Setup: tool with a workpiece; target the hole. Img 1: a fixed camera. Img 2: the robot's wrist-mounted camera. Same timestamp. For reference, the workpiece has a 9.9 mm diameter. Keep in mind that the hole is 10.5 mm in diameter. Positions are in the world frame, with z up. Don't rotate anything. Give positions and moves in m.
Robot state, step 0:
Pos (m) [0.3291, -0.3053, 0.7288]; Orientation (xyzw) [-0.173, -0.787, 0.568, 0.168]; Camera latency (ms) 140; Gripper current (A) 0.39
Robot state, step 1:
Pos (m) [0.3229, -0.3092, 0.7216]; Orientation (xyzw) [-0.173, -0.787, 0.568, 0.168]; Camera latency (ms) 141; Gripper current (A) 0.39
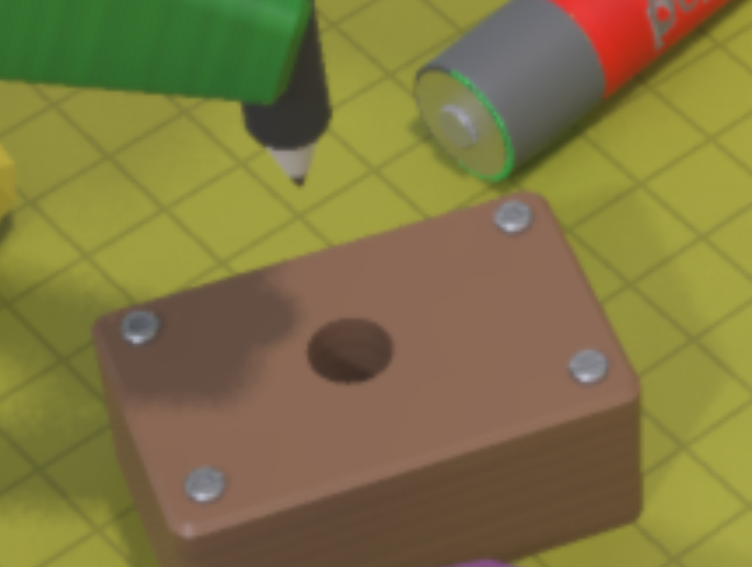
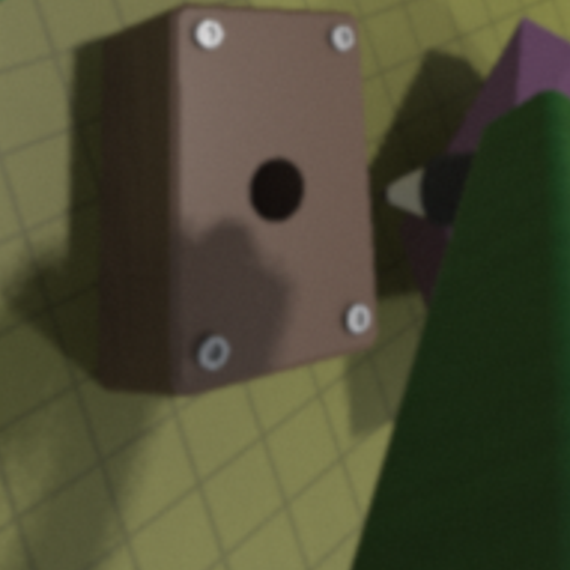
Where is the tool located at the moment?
[0.3229, -0.3092, 0.7216]
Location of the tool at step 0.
[0.3291, -0.3053, 0.7288]
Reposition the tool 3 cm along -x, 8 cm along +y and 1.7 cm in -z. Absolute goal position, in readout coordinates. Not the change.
[0.2929, -0.2292, 0.7046]
